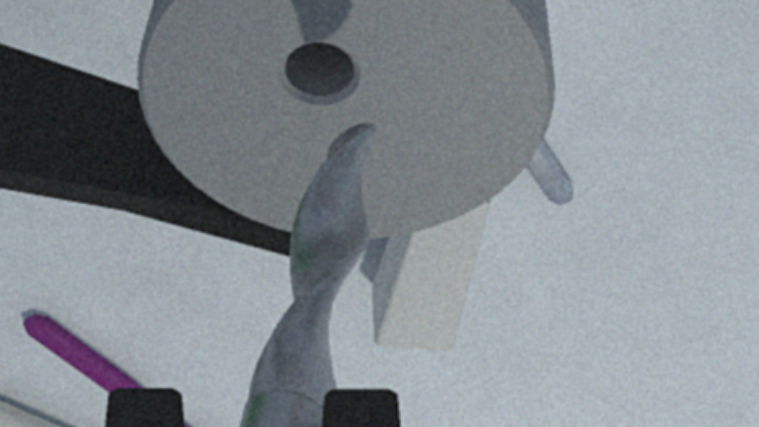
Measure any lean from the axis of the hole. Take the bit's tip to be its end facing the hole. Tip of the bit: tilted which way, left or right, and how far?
6° to the right

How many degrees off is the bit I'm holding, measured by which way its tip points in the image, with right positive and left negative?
6°

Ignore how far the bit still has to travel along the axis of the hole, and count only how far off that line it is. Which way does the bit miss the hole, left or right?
right

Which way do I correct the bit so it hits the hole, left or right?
left
